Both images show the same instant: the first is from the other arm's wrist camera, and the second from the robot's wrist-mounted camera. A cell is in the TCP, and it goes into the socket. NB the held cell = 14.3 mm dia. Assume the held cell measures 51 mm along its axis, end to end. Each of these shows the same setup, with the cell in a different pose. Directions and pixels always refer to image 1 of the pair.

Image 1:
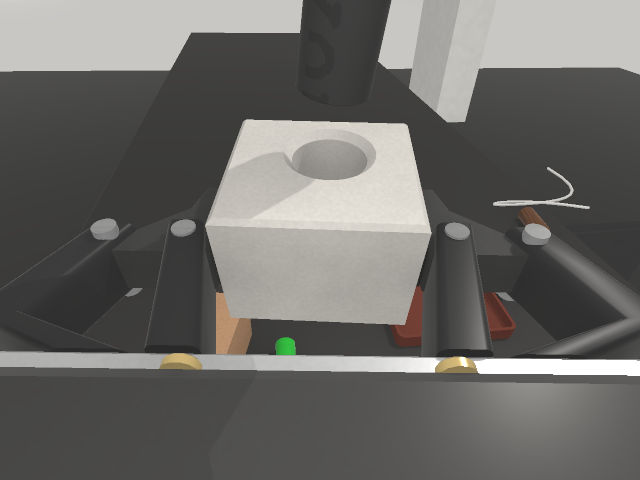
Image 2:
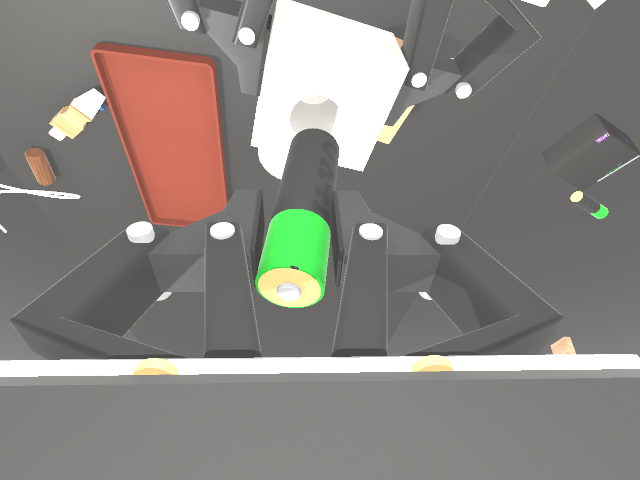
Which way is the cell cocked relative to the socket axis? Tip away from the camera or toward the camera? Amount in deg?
Toward, 3 deg

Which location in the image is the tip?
(332, 90)

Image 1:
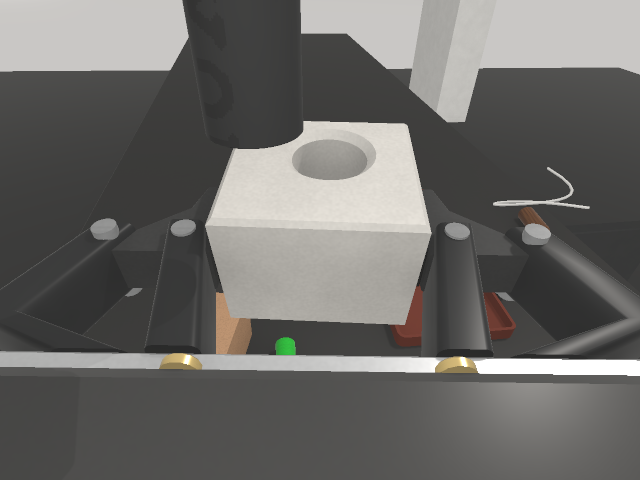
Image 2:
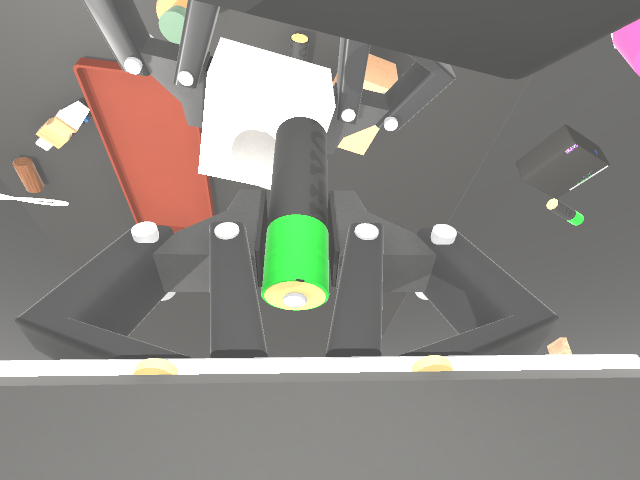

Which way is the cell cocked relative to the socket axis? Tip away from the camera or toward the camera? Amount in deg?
Toward, 9 deg

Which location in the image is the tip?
(255, 131)

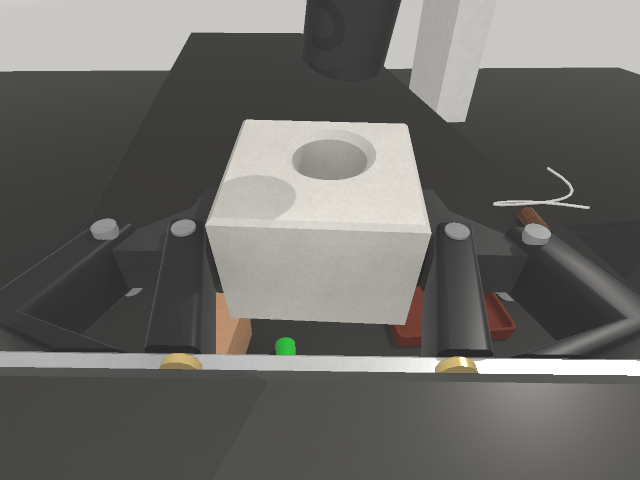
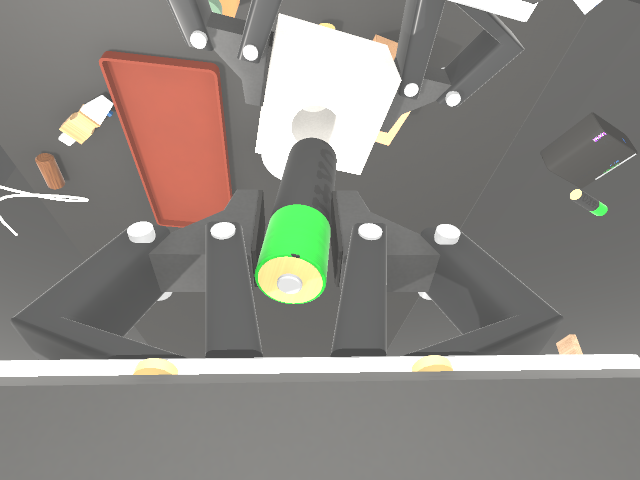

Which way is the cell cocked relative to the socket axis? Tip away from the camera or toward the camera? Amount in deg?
Away, 4 deg

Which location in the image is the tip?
(342, 61)
